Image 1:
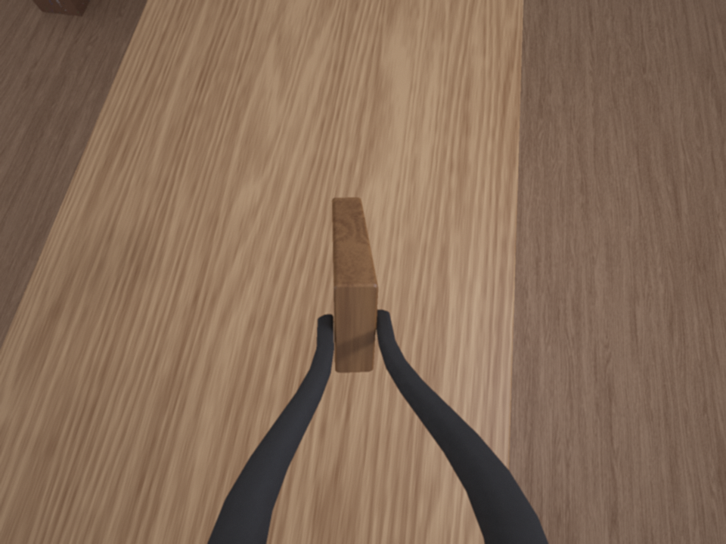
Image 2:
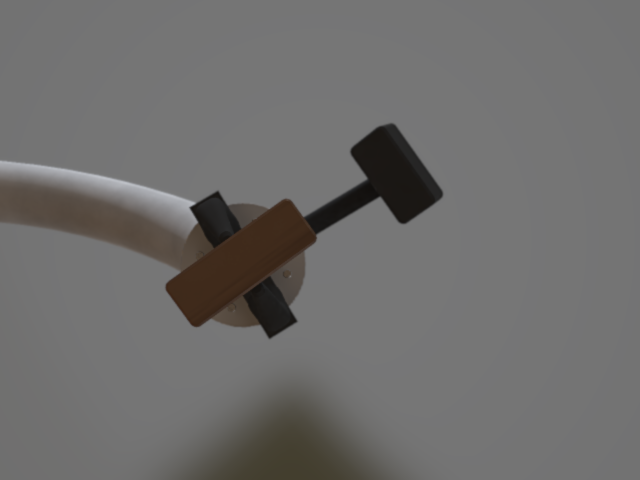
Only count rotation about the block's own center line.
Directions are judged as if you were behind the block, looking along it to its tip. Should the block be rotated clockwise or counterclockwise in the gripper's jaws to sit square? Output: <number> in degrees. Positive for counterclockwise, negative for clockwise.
+5
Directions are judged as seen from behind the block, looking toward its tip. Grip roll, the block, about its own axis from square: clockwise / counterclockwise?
clockwise
